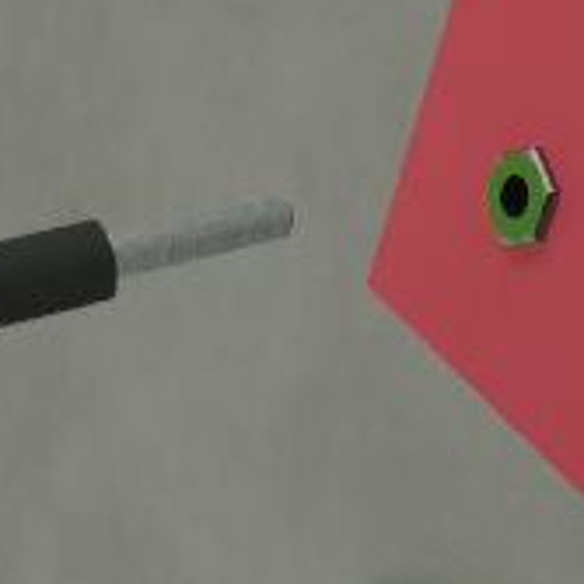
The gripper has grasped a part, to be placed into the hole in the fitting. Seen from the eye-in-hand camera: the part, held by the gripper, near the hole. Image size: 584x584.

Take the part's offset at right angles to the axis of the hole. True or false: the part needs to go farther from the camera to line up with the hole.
False
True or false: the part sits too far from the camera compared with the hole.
True
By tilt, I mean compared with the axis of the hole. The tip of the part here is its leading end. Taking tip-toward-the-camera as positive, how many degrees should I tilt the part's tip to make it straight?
-6 degrees
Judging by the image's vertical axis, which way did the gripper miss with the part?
Down
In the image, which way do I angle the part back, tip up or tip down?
Tip down
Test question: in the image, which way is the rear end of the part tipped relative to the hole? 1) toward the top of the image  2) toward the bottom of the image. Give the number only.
2
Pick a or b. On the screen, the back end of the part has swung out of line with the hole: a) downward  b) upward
a
